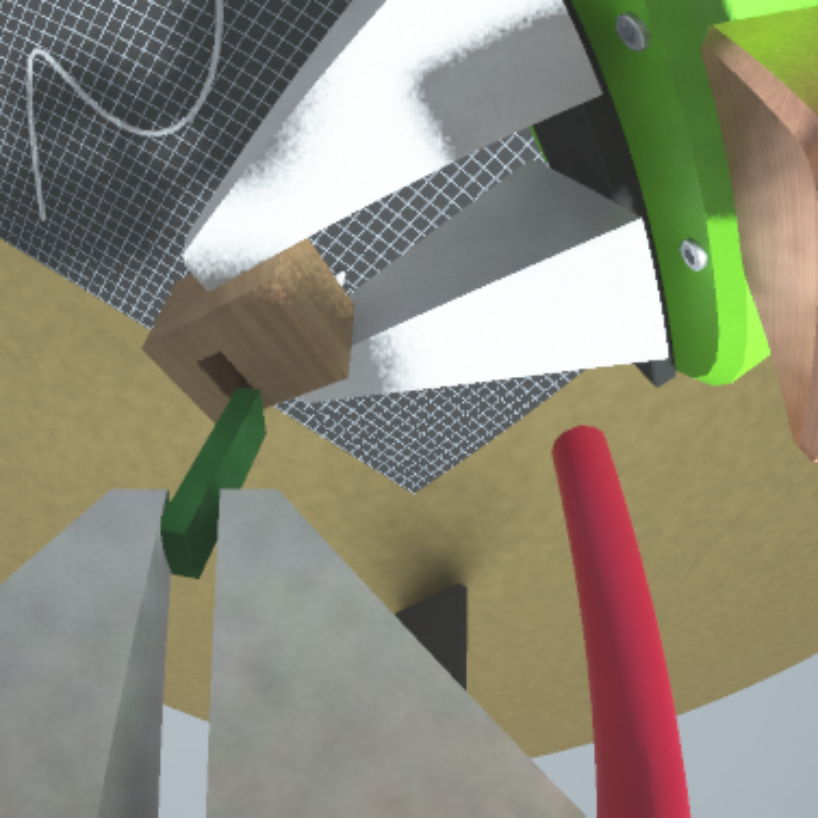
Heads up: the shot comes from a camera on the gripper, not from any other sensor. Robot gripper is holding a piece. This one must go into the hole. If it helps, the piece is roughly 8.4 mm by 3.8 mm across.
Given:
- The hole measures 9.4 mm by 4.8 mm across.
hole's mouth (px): (226,378)
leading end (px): (252,410)
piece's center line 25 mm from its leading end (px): (192,526)
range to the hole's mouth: 8.4 cm
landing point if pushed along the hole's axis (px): (254,403)
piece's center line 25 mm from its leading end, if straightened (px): (216,550)
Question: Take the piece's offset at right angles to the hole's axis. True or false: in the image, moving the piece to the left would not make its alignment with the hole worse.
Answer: True
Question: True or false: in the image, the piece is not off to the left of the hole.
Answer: True
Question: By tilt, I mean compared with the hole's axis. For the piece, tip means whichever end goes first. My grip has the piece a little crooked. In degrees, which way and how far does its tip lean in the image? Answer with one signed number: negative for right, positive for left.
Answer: -9°
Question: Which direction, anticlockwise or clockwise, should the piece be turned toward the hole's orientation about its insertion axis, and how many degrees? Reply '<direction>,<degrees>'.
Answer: anticlockwise,26
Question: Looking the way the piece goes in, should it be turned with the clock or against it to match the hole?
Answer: Against it
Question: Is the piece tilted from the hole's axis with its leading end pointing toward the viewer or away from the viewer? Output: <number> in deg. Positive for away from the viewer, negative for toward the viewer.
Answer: +8
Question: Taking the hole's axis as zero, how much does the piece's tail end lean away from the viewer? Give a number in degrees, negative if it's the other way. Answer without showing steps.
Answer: -8
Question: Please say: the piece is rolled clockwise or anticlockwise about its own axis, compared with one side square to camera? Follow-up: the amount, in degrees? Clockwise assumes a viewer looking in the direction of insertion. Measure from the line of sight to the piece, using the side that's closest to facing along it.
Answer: anticlockwise, 29°
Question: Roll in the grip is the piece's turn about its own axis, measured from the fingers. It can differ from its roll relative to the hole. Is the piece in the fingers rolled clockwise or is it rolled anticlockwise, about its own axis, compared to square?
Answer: anticlockwise
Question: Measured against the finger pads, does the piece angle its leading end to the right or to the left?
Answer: right
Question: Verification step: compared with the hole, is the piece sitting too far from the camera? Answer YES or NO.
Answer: YES
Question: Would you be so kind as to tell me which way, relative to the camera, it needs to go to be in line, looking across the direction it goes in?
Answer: Toward the camera
